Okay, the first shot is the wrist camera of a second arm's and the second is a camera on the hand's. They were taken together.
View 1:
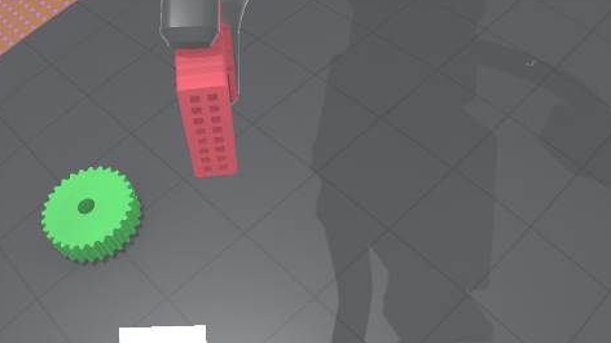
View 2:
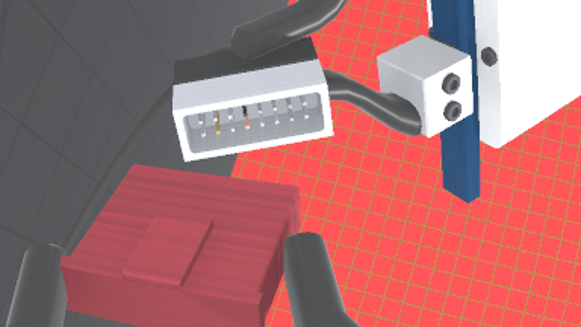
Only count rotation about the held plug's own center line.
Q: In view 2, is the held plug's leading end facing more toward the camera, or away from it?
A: away
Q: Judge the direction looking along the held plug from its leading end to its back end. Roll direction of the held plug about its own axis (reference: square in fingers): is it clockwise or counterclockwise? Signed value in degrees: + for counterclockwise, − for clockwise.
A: -4
